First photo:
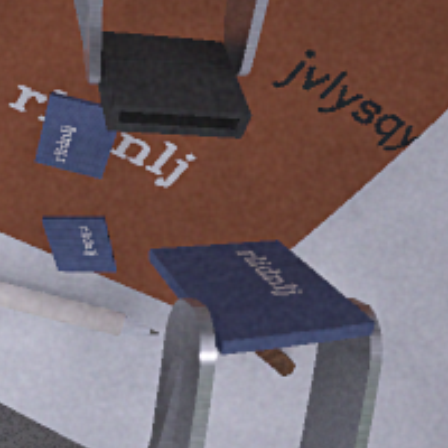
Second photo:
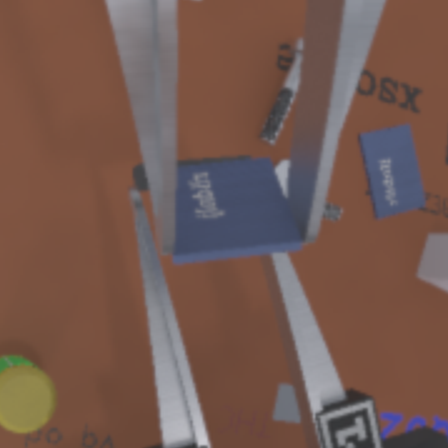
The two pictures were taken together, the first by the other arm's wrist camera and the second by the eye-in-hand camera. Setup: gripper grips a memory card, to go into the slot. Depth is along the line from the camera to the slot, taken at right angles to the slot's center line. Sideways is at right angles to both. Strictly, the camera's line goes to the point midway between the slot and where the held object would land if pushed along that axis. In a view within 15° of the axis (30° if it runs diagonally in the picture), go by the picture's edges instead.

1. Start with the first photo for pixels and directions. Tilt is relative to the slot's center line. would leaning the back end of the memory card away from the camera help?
yes
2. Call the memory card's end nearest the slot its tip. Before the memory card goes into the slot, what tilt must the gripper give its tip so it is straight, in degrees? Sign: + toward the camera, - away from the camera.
+27°
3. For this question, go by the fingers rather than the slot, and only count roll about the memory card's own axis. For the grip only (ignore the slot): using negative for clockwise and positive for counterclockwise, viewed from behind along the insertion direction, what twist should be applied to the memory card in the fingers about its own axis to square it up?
-4°
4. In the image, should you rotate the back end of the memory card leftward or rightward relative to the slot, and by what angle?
Leftward, 16°
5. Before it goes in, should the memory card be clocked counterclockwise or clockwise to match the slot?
clockwise
